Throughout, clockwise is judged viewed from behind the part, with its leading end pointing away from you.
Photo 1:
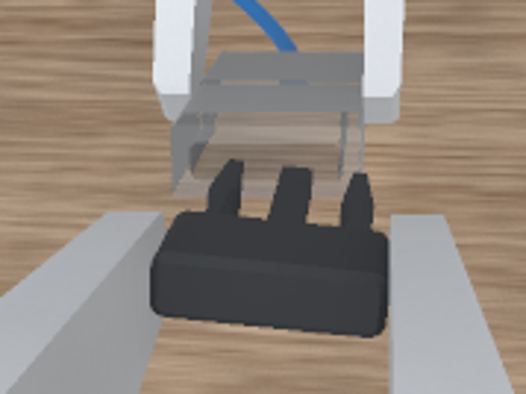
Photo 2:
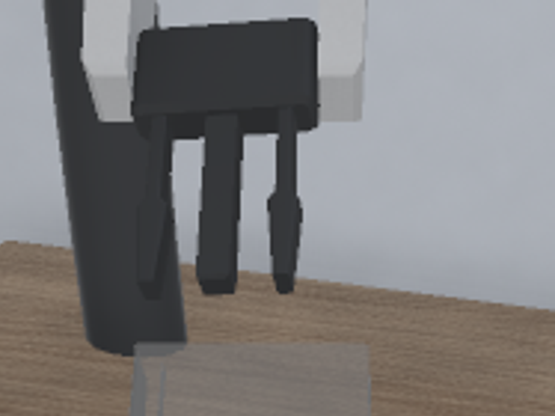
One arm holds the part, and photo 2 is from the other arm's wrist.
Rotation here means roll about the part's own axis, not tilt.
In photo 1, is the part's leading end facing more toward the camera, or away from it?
away
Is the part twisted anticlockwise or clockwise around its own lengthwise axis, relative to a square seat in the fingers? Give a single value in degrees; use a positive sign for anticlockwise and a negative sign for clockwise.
-6
